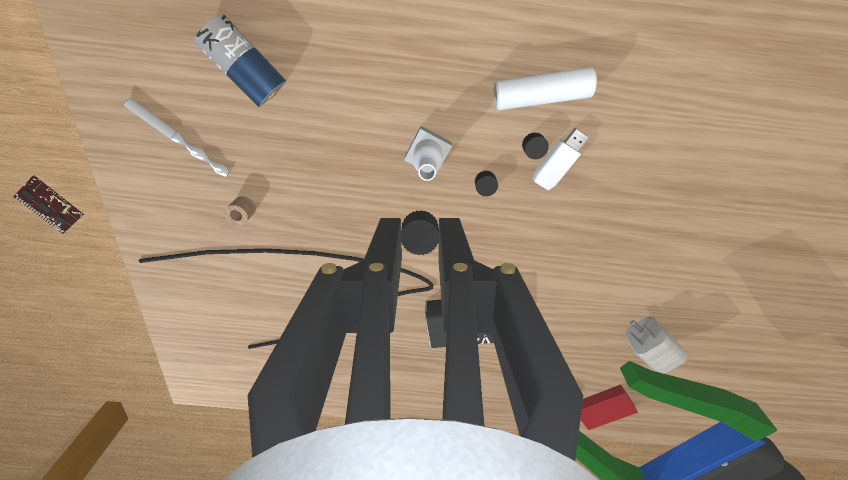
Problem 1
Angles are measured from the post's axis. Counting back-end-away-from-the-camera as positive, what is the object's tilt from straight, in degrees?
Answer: -6 degrees

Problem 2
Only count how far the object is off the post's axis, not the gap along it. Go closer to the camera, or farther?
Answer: Farther.

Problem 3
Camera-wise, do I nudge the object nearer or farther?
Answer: farther

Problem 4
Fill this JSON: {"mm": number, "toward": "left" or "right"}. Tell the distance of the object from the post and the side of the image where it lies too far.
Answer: {"mm": 2.3, "toward": "left"}

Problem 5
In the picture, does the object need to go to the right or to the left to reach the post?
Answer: It needs to go to the right.

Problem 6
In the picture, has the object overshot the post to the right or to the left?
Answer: It has overshot to the left.
